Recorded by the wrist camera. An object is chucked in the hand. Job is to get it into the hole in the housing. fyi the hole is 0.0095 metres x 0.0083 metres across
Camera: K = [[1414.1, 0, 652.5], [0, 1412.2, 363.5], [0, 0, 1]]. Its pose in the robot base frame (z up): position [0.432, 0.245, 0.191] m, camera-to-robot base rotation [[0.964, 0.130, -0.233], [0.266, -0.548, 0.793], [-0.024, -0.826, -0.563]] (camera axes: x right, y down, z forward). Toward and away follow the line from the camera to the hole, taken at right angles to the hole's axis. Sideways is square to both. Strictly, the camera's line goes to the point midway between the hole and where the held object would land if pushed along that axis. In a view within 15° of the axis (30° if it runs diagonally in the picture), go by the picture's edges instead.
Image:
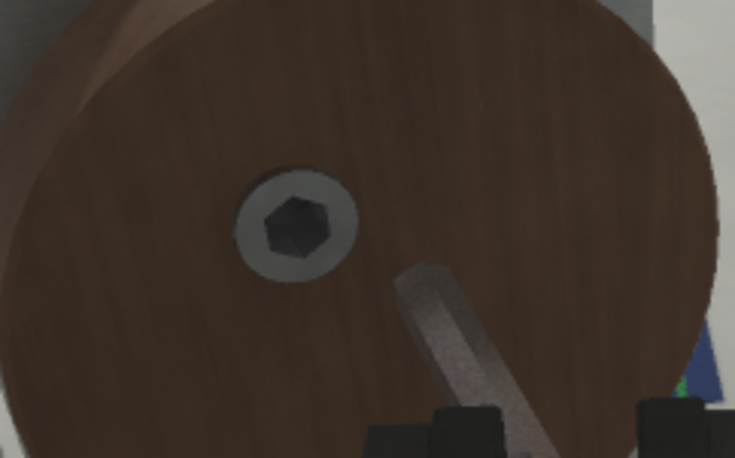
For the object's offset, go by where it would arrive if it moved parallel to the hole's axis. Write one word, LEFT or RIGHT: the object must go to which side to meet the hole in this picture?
LEFT
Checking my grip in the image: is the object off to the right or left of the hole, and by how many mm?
Right, 9 mm
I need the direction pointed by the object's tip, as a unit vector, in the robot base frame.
[-0.67, 0.68, 0.29]
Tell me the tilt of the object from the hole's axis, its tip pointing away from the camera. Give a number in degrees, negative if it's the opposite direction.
-16
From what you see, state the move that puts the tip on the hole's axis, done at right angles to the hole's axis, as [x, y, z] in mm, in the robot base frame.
[-9.9, -9.0, 8.8]
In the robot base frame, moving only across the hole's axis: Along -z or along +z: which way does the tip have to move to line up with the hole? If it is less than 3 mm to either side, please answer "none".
+z
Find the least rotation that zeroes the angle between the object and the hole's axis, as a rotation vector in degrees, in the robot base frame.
[-13, -11, -2]
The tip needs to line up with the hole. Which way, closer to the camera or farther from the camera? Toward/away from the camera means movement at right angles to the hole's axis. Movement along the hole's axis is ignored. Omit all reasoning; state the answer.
Closer
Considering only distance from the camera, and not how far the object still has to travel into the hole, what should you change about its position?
Move it closer to the camera
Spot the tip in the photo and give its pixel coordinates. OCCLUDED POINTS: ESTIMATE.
[418, 281]
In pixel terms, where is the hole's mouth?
[297, 228]
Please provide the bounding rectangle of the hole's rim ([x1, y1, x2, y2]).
[264, 196, 330, 258]
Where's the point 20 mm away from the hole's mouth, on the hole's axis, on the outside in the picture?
[341, 297]
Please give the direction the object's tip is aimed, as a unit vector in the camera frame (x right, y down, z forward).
[-0.47, -0.70, 0.53]
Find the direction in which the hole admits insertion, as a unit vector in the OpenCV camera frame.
[-0.45, -0.49, 0.74]
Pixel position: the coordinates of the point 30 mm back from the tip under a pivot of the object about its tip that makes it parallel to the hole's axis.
[500, 394]
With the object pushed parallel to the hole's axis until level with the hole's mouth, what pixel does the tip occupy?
[403, 260]
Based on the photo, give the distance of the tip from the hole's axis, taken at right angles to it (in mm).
16 mm
